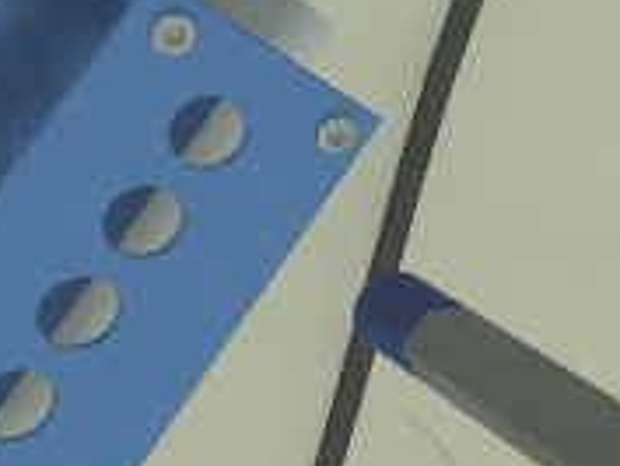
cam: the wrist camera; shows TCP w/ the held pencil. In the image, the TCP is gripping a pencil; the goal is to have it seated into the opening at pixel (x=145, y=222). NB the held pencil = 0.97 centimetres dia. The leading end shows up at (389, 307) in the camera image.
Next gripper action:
Tilt the pencil's back end 5 degrees down in the image, pivoting on its leading end. Move the pencil 12.2 mm left and 0.6 mm down in the image. Then slide it straight in.
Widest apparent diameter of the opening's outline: 84 px
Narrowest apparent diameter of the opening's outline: 71 px
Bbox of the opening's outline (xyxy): [103, 185, 185, 258]
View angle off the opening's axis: 27 degrees
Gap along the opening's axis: 44.6 mm
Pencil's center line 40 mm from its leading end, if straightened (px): (574, 450)
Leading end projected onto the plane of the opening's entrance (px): (235, 190)
